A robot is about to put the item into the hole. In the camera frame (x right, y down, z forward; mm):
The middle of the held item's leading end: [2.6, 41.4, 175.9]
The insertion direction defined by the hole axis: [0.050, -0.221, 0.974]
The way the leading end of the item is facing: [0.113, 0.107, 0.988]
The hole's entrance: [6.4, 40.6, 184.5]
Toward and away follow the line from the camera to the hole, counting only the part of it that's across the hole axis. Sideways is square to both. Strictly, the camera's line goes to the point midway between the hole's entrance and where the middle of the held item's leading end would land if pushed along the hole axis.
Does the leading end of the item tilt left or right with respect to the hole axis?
Right
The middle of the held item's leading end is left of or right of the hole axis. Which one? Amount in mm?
Left, 3.4 mm
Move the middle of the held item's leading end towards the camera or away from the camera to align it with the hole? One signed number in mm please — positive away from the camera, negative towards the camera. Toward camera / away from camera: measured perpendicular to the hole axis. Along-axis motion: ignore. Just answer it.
1.0
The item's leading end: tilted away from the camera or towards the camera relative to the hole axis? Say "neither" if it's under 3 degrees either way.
Away
